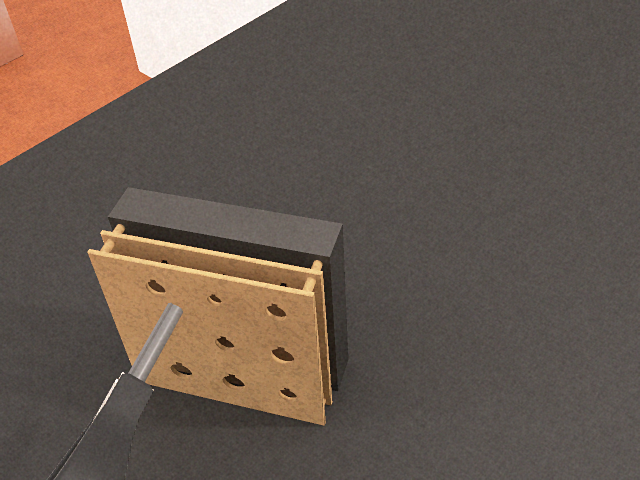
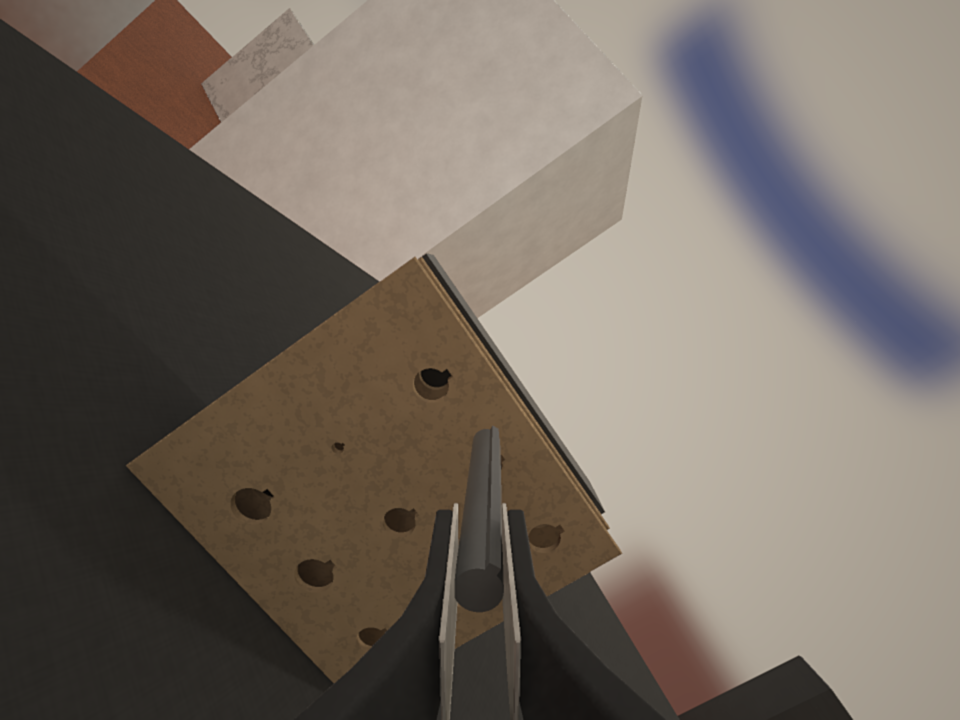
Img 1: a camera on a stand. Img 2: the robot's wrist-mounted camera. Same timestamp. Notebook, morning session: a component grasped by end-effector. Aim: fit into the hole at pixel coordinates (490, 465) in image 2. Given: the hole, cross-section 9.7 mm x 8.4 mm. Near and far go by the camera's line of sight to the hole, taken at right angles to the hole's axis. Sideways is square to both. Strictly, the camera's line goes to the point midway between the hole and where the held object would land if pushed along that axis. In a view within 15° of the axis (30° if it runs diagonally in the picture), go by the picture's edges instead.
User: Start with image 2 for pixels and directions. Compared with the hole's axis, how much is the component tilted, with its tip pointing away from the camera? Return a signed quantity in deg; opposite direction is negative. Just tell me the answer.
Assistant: 1
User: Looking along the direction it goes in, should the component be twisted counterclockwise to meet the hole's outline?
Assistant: No.
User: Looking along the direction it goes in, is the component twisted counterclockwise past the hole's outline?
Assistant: Yes.
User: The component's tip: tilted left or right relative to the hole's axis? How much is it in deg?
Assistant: Right, 2 deg
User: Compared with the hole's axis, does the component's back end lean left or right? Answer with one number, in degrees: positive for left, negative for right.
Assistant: 2
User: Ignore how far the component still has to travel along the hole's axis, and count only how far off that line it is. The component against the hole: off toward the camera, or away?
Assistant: toward the camera
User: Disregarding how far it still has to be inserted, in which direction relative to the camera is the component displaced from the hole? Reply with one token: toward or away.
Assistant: toward
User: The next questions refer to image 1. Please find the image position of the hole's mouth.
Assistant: (214, 301)
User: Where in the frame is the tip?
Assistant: (175, 309)
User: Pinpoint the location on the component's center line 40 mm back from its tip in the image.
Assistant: (140, 372)
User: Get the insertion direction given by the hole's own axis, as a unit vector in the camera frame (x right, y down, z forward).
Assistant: [0.28, -0.70, 0.66]
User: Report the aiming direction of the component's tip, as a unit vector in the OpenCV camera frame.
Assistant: [0.31, -0.71, 0.63]
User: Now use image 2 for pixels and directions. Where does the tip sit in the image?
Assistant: (486, 441)
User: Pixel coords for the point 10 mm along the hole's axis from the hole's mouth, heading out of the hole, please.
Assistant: (490, 480)
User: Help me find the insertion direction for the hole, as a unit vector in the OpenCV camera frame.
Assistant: [0.00, -0.22, 0.97]
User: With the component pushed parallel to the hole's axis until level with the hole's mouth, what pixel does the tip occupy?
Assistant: (485, 422)
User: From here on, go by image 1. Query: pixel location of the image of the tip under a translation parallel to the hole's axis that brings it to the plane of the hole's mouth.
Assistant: (187, 286)
